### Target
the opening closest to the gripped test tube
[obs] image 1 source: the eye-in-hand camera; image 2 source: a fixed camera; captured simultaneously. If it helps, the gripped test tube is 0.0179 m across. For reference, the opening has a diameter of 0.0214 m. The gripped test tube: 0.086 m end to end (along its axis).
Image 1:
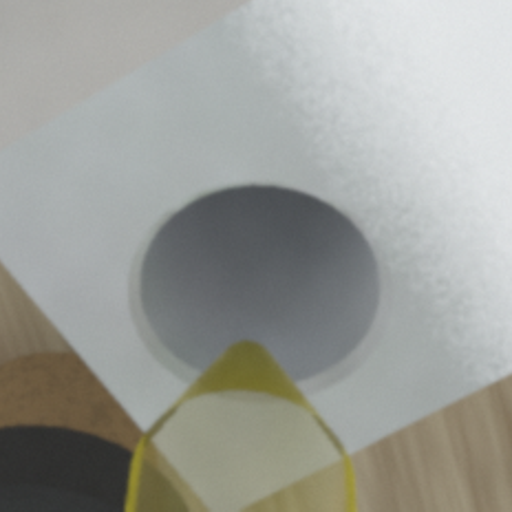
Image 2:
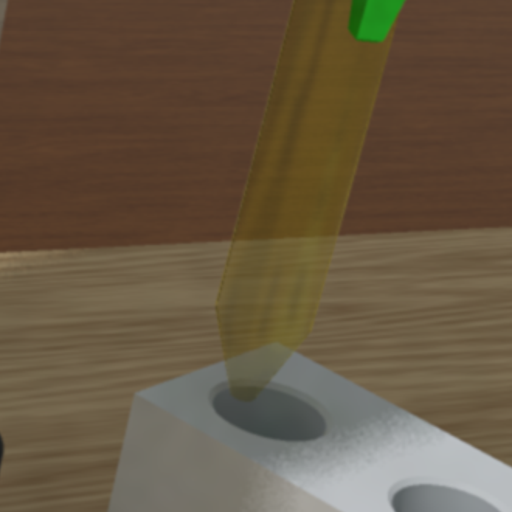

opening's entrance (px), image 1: [259, 295]
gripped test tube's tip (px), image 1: [247, 361]
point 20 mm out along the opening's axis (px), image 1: [264, 450]
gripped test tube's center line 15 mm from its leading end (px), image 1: [242, 475]
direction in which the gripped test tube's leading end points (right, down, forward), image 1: [0.10, -0.34, 0.93]
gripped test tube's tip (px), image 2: [242, 396]
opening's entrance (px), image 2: [270, 409]
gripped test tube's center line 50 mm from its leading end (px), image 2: [310, 141]
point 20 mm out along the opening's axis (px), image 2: [295, 312]
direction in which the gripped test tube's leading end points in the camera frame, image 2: [-0.21, 0.89, 0.40]
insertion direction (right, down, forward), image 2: [-0.19, 0.87, 0.44]
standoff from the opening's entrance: 2 mm
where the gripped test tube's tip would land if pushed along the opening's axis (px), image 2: [240, 405]
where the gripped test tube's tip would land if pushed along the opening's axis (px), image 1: [247, 348]

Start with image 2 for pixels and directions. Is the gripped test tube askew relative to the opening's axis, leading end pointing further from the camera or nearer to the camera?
nearer

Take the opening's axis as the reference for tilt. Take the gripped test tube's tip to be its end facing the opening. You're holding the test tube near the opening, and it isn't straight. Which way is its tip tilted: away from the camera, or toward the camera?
toward

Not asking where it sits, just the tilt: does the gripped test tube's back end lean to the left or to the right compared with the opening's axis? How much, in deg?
right, 1 degree

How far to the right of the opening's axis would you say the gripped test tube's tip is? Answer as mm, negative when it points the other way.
-6

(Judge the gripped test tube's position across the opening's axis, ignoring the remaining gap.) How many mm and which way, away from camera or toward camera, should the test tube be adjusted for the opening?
1 mm away from the camera.

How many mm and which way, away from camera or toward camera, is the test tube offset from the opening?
1 mm toward the camera.

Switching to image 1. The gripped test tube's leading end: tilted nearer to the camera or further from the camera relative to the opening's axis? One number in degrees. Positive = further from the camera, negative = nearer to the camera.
2

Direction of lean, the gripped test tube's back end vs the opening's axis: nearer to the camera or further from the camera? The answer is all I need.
nearer
